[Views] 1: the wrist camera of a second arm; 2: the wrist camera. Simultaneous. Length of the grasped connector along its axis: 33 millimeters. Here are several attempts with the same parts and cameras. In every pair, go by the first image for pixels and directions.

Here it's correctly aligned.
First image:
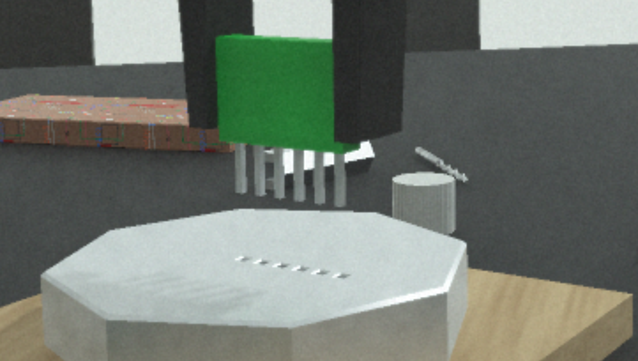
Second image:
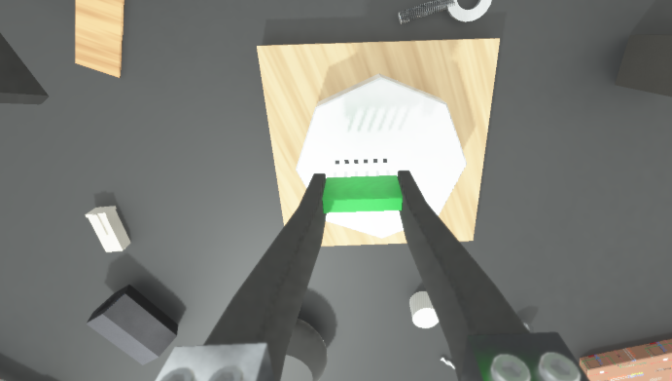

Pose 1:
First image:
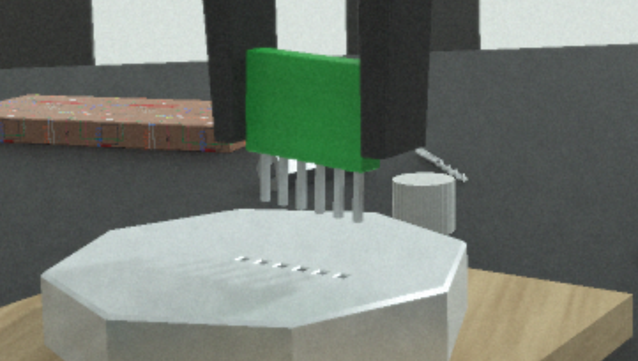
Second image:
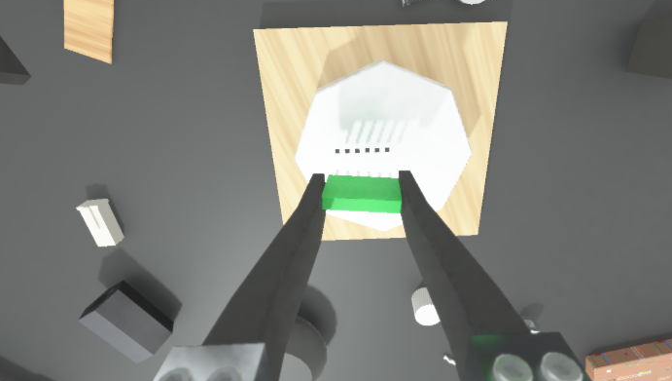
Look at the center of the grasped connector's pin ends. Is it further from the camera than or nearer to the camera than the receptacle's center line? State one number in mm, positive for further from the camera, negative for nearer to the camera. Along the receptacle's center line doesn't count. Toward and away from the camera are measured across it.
6
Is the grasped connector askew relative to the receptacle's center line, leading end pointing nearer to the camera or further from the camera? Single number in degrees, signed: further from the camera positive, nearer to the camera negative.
1.8
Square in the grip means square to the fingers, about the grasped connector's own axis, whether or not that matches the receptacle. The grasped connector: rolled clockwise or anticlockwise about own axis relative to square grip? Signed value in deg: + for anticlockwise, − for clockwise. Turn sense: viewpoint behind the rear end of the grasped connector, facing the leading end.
-4.1
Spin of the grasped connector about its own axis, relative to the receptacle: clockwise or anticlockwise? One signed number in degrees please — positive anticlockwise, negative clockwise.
-4.0
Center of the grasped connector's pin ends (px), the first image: (310, 211)
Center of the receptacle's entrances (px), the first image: (291, 267)
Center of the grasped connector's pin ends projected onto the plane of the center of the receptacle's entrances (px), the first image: (311, 258)
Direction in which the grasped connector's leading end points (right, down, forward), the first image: [-0.02, 0.98, 0.18]
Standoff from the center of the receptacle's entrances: 10 mm

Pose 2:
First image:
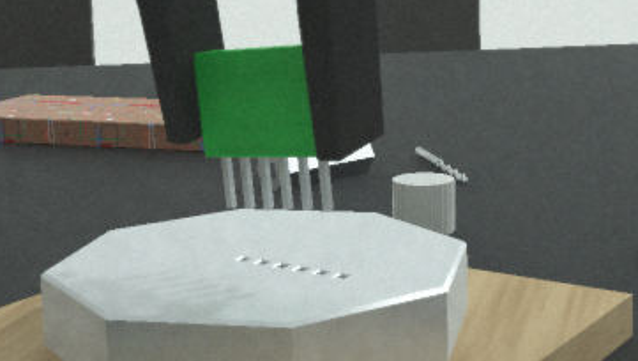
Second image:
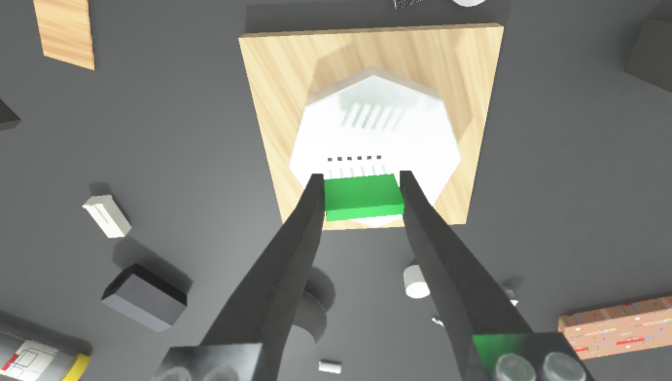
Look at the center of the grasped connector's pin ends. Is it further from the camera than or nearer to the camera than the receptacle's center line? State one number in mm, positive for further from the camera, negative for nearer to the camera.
-1
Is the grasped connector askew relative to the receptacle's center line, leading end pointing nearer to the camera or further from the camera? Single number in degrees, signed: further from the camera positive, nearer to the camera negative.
-3.3
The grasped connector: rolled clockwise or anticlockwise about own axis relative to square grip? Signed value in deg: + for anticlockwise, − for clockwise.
-0.5
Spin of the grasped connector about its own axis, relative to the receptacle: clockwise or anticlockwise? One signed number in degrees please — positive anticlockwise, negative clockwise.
-1.1
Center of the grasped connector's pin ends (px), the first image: (278, 208)
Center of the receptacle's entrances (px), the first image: (291, 267)
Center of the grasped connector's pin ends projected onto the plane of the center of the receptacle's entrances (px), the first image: (280, 268)
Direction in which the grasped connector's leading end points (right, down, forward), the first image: [0.10, 0.99, 0.10]
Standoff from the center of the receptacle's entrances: 13 mm

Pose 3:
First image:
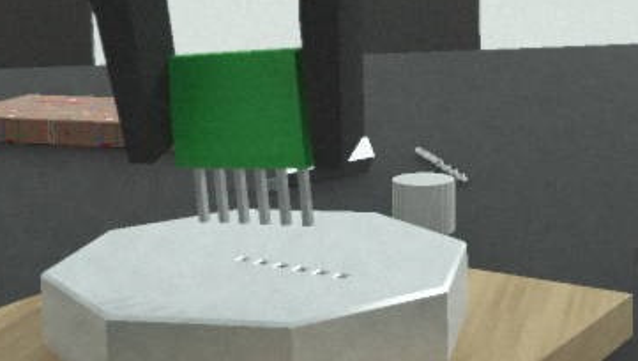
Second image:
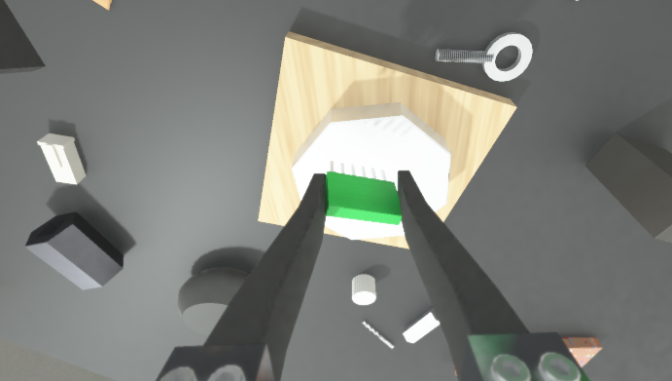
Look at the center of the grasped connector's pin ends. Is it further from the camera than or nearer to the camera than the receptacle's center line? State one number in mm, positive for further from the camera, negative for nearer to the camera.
-17
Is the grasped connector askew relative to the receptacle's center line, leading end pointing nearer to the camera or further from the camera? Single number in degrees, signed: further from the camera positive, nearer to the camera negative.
-3.1
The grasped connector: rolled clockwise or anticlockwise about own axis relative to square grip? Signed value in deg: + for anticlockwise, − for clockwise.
-18.3
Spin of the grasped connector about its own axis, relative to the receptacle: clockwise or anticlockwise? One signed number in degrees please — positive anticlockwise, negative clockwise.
0.1
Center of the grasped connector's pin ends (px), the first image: (255, 223)
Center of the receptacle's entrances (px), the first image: (291, 267)
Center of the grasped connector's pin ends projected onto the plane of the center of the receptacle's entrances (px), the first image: (257, 292)
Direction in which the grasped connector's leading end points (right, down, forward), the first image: [0.09, 0.99, 0.10]
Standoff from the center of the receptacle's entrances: 14 mm

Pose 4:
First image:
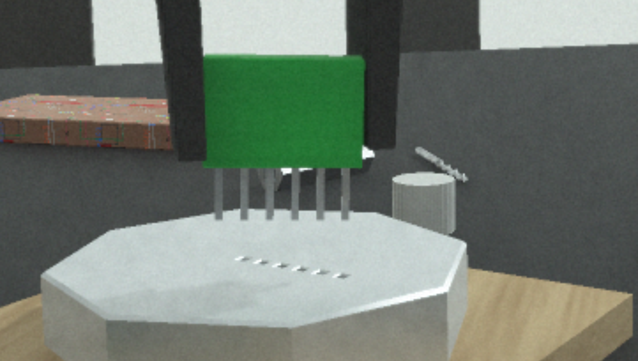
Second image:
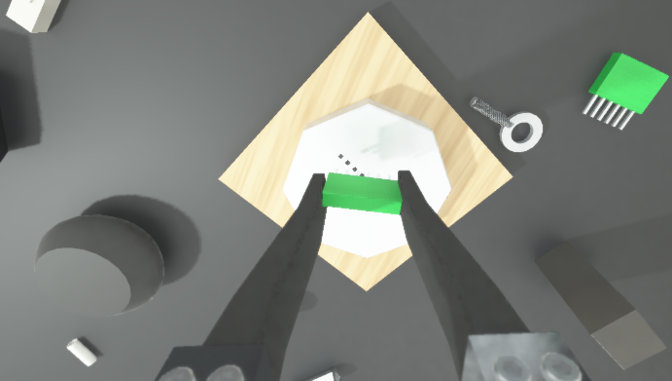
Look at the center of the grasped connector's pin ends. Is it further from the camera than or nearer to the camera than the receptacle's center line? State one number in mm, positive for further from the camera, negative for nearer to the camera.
-5
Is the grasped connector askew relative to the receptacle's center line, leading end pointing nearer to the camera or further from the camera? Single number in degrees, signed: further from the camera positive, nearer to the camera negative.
1.5
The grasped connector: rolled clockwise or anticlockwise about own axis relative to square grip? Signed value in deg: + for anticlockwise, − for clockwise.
-8.8
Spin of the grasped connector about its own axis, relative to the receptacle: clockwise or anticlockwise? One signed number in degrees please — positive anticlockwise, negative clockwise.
37.9
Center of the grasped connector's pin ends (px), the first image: (282, 219)
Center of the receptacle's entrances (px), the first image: (291, 267)
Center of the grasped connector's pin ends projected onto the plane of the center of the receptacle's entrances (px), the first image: (283, 274)
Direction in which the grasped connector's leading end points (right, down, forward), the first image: [-0.03, 0.98, 0.17]
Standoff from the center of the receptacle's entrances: 11 mm
